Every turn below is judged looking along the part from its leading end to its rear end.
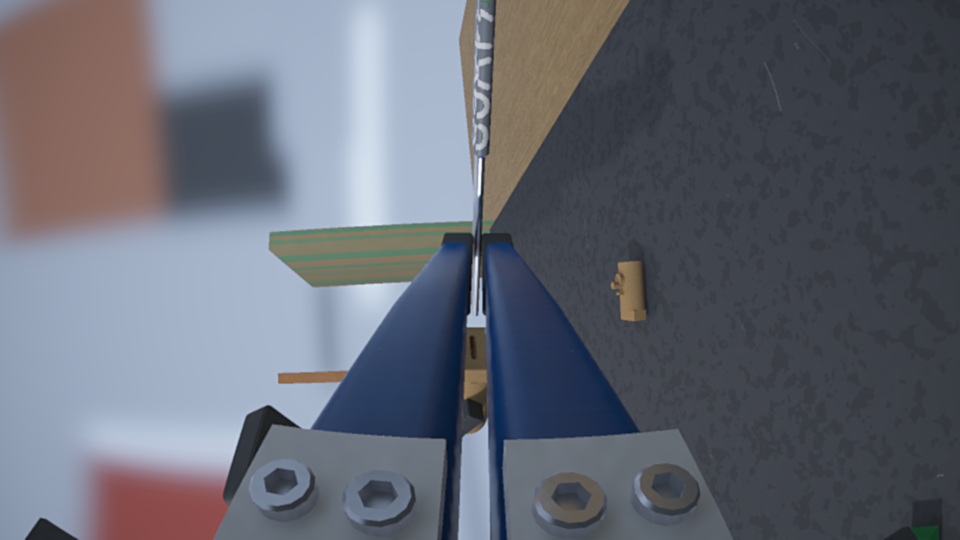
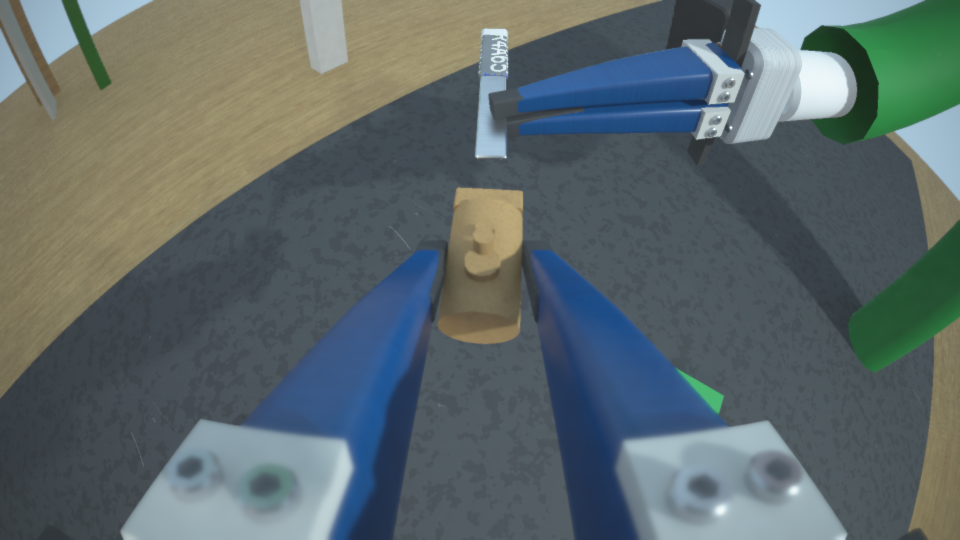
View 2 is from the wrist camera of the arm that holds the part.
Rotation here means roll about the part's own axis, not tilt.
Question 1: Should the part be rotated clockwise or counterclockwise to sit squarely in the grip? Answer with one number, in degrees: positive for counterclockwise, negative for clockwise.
-0.2

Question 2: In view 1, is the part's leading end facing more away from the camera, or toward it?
Toward

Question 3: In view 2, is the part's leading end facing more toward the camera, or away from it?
Away
